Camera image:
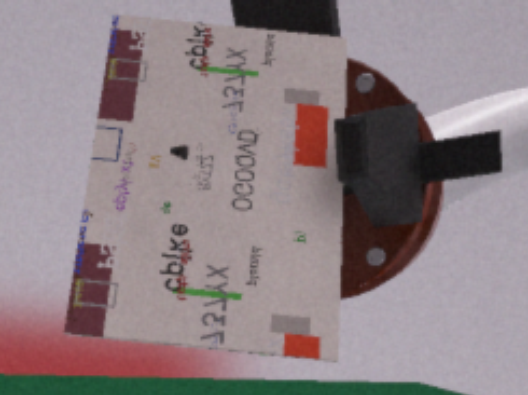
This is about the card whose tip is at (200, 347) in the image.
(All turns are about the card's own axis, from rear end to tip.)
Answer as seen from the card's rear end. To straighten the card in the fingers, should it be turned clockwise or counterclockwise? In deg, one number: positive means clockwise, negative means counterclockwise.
19.9
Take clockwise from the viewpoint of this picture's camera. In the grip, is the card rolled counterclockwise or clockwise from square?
clockwise
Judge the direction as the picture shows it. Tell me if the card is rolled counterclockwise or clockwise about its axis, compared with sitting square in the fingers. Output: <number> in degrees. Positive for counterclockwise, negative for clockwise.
-19.9
